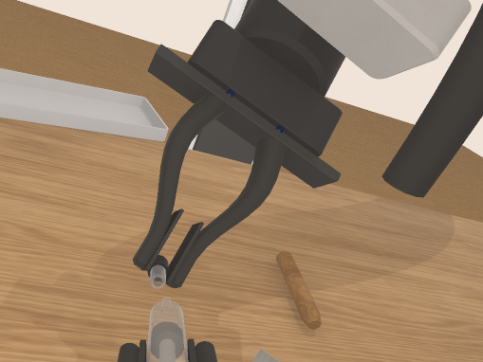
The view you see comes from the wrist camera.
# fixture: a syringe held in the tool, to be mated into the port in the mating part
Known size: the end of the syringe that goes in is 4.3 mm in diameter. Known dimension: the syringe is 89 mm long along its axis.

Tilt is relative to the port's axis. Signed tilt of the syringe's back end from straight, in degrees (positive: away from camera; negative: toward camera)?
-2°
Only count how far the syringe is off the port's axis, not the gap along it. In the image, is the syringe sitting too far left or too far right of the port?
Right
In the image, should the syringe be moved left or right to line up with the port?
Left
